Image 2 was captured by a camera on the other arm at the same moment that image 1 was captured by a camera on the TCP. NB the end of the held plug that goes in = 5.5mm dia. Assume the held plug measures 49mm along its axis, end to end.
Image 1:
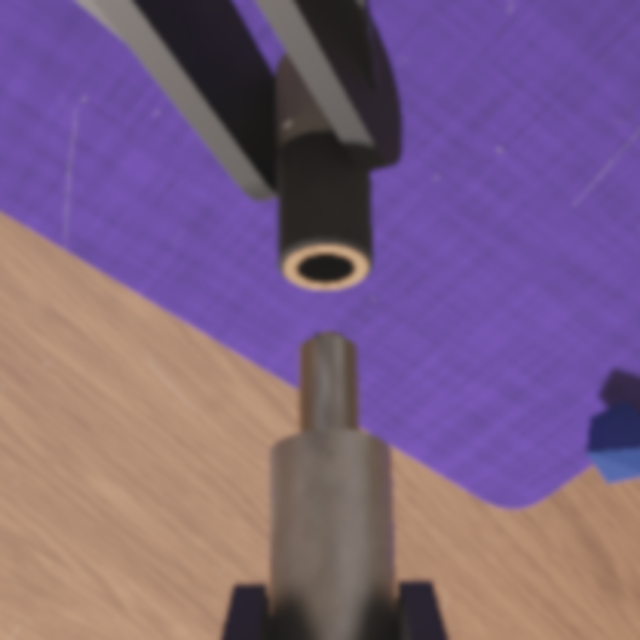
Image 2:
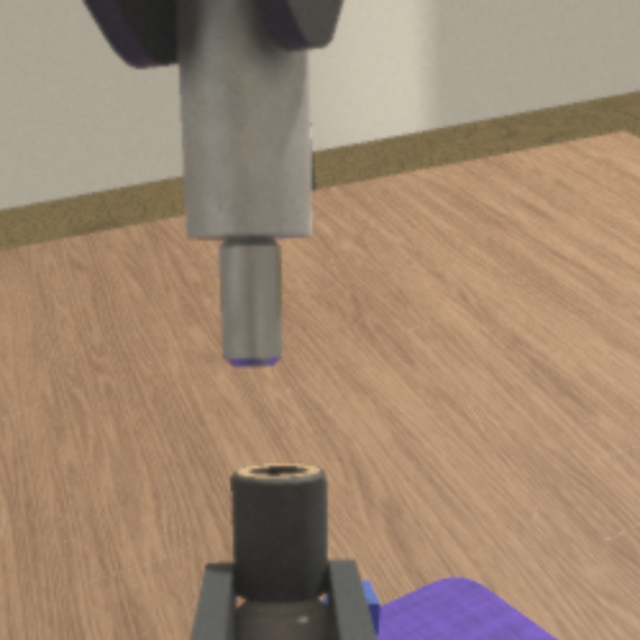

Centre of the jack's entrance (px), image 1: (325, 268)
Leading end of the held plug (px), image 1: (328, 341)
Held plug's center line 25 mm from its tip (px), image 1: (333, 605)
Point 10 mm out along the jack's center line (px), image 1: (327, 362)
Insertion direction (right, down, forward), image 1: [-0.02, -0.97, 0.25]
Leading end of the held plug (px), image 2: (253, 365)
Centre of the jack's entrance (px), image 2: (278, 471)
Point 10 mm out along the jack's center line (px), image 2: (275, 365)
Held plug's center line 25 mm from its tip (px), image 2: (243, 60)
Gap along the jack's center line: 10.3 mm
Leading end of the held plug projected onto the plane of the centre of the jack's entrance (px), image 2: (256, 479)
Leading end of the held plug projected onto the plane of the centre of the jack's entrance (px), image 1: (325, 239)
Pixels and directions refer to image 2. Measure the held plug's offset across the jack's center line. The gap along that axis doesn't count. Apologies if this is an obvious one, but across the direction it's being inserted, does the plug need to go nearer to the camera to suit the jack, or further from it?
further
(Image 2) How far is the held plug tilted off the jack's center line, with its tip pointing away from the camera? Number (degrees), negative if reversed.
0
